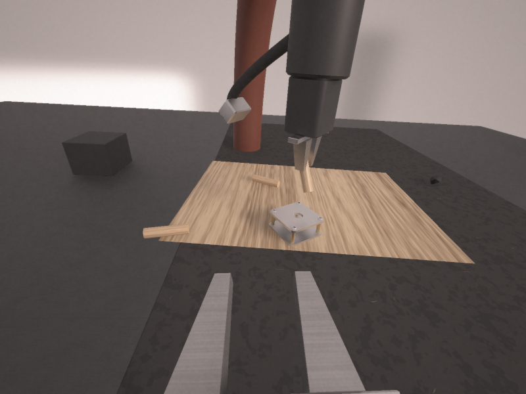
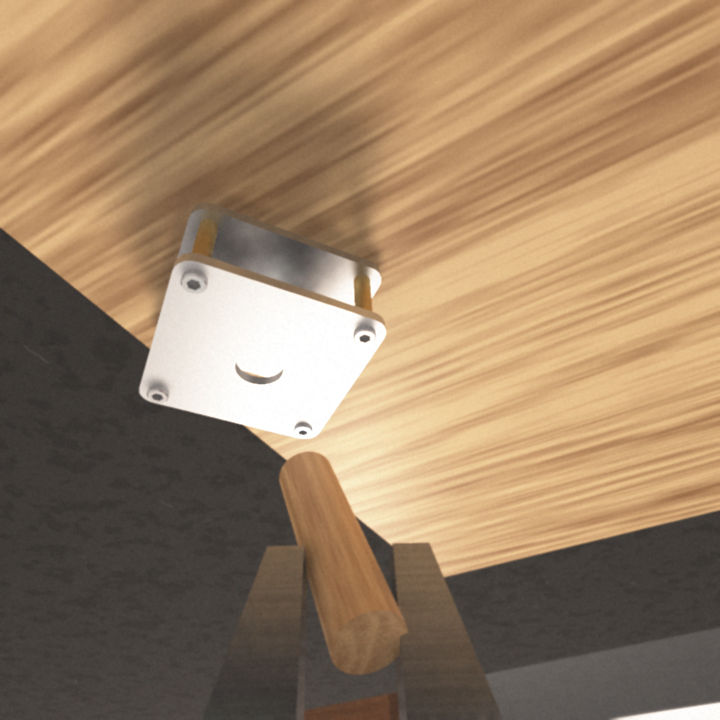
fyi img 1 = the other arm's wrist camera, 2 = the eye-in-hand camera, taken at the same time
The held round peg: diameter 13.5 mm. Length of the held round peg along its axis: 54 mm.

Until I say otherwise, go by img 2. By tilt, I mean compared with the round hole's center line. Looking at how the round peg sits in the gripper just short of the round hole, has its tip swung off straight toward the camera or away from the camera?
Its tip has swung 28° away from the camera.
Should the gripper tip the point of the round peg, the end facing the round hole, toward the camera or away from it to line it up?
Toward the camera
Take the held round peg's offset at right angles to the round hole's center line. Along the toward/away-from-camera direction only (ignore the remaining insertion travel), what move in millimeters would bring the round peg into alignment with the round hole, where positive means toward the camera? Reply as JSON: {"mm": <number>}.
{"mm": 2.2}
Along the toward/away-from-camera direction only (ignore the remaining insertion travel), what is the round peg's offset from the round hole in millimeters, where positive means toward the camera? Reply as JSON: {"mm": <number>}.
{"mm": -2.2}
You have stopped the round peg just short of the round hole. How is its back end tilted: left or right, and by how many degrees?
Right, 11°
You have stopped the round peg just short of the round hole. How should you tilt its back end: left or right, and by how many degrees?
Left, 11°
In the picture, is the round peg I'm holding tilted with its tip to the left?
Yes
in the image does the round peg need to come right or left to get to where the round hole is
left
